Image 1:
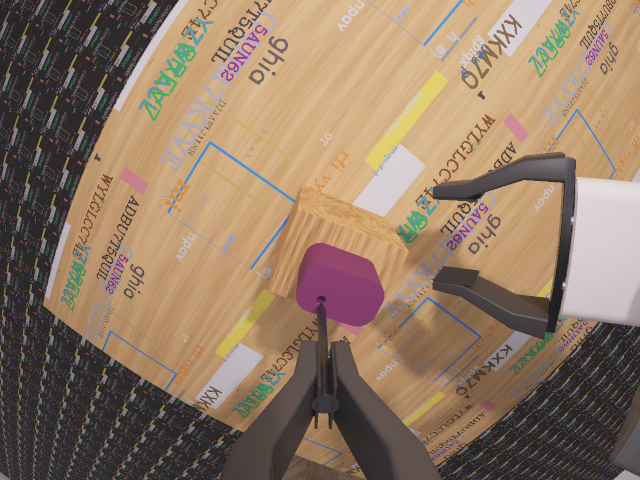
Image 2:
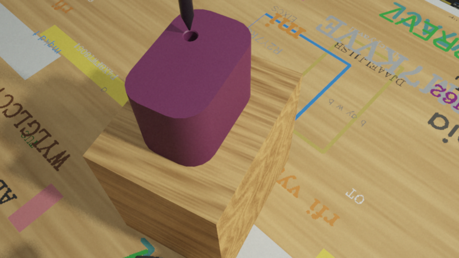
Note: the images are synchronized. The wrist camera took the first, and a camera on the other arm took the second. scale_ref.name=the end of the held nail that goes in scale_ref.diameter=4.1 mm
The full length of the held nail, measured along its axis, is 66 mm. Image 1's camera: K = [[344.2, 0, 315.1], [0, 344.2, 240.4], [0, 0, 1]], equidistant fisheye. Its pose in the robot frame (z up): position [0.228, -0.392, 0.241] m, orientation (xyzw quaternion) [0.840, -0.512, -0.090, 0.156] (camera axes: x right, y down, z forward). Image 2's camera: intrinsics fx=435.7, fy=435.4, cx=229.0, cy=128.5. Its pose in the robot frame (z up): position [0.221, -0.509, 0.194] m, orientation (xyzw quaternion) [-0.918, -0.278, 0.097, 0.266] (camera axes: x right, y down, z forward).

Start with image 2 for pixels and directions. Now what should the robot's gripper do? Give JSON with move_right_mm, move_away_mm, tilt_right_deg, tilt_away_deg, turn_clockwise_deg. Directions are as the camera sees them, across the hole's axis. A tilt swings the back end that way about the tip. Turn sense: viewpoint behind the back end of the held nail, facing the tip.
{"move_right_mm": 0.0, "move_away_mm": -0.1, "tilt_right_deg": 0, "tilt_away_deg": 0, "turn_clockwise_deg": 0}
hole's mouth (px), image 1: (321, 300)
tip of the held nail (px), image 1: (321, 302)
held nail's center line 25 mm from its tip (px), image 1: (322, 333)
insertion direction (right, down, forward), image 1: [-0.01, -0.35, 0.94]
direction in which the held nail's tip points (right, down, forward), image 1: [-0.01, -0.35, 0.94]
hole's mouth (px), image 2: (190, 35)
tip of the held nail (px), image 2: (189, 29)
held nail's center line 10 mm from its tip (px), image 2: (185, 4)
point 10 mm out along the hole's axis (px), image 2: (186, 11)
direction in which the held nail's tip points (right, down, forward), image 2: [0.03, 0.54, 0.84]
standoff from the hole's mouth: 2.4 mm
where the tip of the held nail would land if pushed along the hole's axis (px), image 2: (190, 35)
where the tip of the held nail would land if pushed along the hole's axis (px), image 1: (320, 300)
